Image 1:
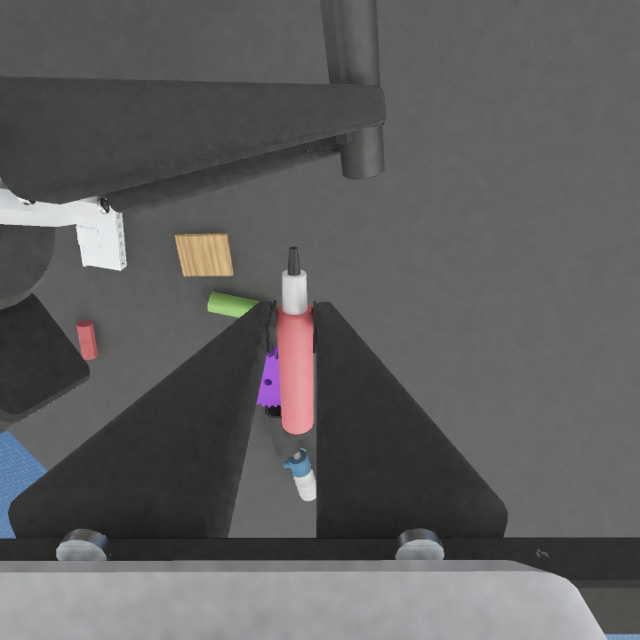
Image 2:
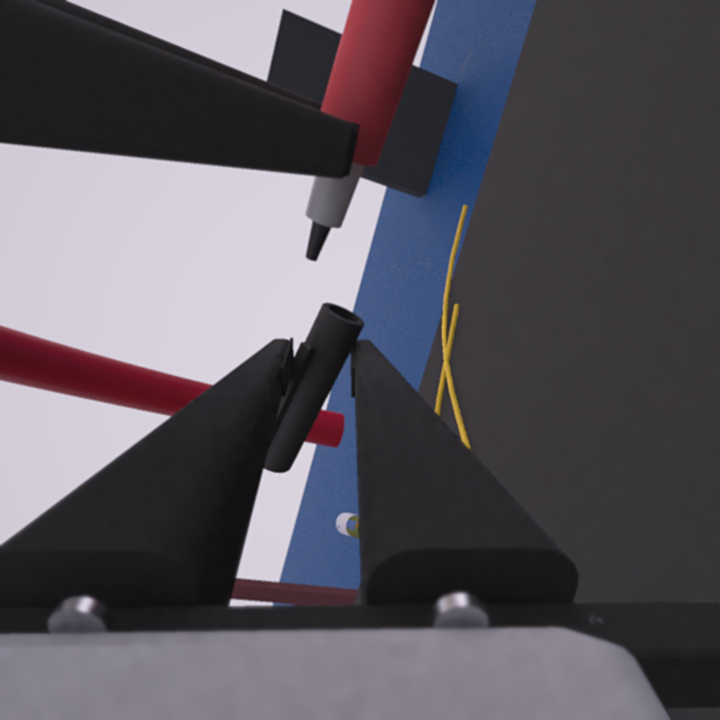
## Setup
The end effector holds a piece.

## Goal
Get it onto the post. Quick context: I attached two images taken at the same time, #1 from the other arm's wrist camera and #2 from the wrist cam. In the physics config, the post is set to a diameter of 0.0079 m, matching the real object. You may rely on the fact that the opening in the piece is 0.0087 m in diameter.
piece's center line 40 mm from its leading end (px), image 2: [284, 434]
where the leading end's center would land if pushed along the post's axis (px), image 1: [359, 234]
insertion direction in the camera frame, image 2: [0.35, -0.80, -0.49]
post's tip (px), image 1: [293, 247]
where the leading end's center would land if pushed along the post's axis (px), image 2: [369, 248]

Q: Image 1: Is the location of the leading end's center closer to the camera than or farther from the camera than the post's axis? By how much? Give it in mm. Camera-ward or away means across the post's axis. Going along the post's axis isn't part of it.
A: farther, 14 mm

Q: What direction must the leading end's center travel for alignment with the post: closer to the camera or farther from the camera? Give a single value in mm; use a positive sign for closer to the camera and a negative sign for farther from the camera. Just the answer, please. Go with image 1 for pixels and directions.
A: 14
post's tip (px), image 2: [311, 258]
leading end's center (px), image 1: [363, 172]

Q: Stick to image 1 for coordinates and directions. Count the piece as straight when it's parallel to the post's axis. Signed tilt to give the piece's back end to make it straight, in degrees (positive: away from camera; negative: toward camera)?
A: +7°

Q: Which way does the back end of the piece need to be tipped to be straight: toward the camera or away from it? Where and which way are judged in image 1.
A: The back end needs to be tipped away from the camera.
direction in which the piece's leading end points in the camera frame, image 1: [0.15, 0.79, 0.59]

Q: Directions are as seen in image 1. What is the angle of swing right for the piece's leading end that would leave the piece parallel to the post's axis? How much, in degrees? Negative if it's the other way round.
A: -9

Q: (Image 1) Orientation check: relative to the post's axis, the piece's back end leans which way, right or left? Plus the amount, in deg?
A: left, 9°
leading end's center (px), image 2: [343, 313]
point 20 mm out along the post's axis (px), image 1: [291, 174]

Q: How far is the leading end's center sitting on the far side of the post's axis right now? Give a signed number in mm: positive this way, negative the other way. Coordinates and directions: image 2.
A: 21

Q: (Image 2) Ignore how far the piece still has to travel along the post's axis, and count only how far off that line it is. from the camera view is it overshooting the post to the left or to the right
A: to the right

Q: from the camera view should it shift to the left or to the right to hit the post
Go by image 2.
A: to the left
